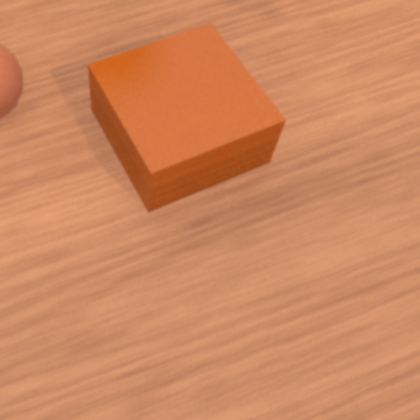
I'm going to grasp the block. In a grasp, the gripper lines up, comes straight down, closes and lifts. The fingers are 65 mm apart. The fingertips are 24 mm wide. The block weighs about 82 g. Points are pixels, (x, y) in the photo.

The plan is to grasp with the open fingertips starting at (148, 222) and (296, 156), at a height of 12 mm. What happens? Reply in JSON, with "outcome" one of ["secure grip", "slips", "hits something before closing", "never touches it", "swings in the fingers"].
{"outcome": "secure grip"}
